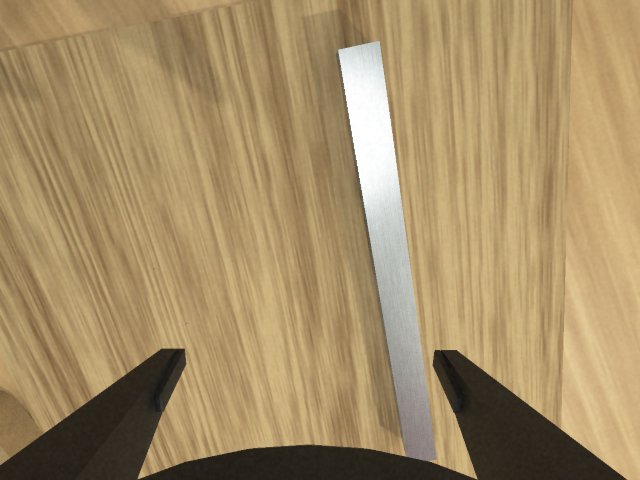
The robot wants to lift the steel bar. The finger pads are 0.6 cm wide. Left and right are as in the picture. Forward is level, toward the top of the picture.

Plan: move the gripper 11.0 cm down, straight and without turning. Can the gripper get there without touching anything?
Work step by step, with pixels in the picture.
Path of the gripper's tip: (310, 356) to (311, 241)
Height above the table: 10.5 cm to -0.5 cm
After 8.5 cm, a finger hits the steel bar at (388, 254).
Answer: No.

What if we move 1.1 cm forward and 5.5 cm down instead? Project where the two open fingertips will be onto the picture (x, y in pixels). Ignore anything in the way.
(220, 259) and (400, 261)

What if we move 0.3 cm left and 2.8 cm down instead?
(200, 312) and (405, 314)

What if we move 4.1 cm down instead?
(215, 296) and (405, 297)

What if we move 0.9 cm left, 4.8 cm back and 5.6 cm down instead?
(211, 372) and (373, 372)

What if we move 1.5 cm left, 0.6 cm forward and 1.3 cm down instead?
(152, 318) and (382, 320)

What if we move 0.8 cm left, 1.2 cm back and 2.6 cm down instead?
(187, 341) and (390, 343)

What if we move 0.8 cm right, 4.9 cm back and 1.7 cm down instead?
(231, 436) and (429, 436)
